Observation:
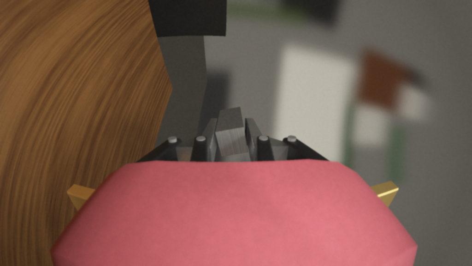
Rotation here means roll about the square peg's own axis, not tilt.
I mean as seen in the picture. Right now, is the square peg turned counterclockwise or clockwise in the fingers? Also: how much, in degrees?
10 degrees counterclockwise
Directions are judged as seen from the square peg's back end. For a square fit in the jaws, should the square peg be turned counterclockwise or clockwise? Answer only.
clockwise
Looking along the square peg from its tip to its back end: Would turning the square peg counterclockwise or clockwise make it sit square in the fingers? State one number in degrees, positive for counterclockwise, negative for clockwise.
10
